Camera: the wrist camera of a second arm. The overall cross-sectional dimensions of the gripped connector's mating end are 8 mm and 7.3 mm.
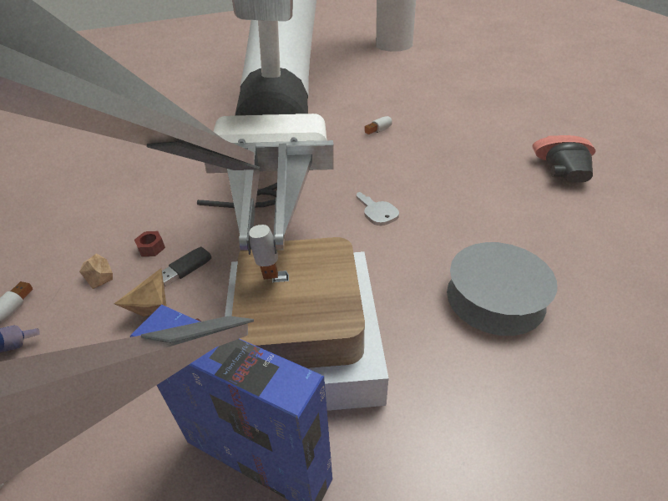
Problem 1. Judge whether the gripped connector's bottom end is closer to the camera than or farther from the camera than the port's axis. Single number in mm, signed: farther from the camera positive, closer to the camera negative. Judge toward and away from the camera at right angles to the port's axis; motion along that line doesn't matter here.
-3

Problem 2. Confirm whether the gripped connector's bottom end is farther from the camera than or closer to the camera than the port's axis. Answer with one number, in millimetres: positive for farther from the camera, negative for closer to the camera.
-3
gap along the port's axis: 5 mm

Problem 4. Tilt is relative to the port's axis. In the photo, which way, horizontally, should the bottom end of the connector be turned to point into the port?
Left

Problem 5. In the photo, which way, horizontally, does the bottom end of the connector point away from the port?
Right
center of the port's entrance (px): (280, 276)

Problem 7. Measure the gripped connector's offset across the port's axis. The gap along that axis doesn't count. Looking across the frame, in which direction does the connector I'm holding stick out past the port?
To the left.

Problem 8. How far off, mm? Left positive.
5 mm
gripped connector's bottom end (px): (271, 274)
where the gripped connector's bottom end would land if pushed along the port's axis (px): (272, 281)
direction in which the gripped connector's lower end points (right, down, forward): [0.11, 0.73, 0.67]
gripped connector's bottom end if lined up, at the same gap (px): (279, 269)

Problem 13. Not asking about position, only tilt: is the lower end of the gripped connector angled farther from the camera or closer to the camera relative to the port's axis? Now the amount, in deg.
closer, 1.0°
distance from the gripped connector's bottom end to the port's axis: 6 mm
